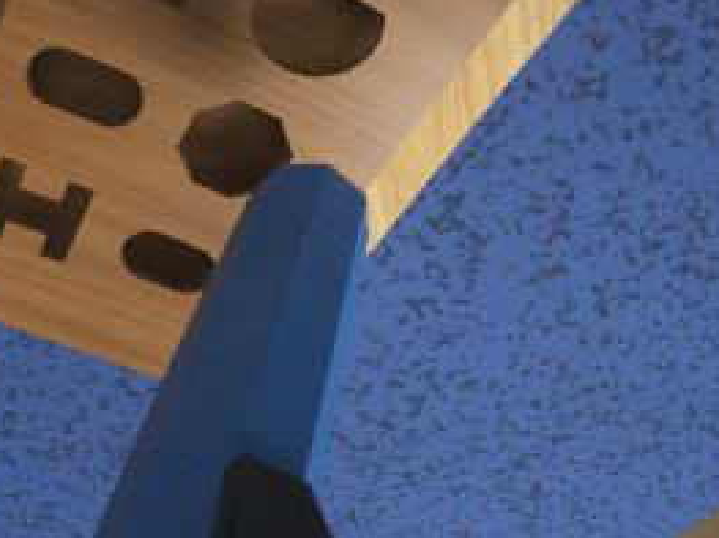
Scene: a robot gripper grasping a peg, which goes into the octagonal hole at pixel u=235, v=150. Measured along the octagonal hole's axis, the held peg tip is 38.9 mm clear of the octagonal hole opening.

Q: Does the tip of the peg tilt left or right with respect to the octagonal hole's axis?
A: Right
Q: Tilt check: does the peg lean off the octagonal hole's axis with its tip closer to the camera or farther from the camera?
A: Farther
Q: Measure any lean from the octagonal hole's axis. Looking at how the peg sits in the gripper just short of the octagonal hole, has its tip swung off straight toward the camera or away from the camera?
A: Its tip has swung 5° away from the camera.
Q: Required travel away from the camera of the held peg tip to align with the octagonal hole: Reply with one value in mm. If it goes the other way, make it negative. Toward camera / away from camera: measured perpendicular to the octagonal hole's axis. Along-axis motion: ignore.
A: 7
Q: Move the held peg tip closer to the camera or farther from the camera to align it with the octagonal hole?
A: Farther
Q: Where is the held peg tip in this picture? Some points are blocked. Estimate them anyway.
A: [309, 215]
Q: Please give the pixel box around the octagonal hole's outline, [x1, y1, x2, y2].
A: [179, 101, 291, 196]
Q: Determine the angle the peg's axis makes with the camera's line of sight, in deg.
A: 30°
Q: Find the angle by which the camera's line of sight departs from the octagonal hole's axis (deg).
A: 29°
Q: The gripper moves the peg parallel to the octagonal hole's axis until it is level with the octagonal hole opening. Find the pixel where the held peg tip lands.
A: [302, 124]
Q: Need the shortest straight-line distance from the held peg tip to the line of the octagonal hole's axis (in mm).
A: 17 mm
